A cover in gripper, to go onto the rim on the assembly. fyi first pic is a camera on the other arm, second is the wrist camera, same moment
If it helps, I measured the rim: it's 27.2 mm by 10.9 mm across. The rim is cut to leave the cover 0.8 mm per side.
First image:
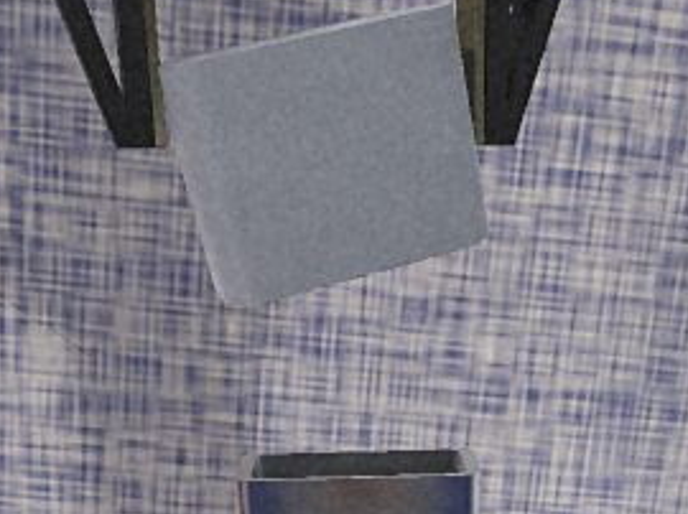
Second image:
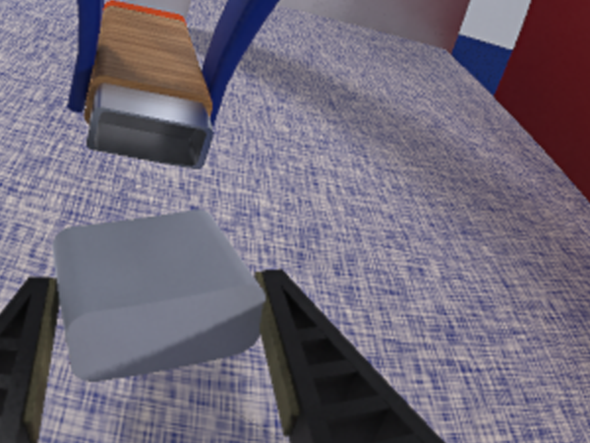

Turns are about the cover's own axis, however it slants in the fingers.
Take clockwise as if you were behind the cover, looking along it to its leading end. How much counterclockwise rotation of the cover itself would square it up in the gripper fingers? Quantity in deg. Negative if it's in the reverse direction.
0
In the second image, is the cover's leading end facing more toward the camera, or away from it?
away
